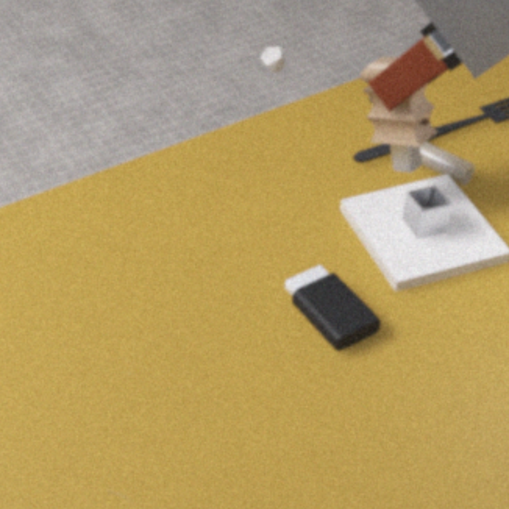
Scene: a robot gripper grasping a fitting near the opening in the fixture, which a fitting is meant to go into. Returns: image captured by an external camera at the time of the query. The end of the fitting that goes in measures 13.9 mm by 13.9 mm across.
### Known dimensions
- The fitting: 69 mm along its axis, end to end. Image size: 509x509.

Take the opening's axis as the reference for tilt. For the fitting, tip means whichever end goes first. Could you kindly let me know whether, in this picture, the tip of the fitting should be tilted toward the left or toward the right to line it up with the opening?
The tip should be tilted toward the left.
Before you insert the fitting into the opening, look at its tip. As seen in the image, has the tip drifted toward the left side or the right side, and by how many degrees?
The right side, 16 degrees
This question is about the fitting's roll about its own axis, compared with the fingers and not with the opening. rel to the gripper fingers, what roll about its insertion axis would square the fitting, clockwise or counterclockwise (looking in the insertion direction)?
clockwise
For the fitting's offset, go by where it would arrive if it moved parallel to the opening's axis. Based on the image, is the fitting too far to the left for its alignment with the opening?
Yes
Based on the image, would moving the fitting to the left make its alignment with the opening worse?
Yes
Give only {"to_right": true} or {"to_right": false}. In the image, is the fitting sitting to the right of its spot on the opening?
{"to_right": false}
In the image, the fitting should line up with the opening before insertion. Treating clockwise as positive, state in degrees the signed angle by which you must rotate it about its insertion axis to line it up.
+33°
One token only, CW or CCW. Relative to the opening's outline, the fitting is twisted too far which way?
CCW
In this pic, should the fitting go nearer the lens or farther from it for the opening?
Nearer
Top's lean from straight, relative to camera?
15° away from the camera.
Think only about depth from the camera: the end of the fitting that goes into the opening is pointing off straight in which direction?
Toward the camera
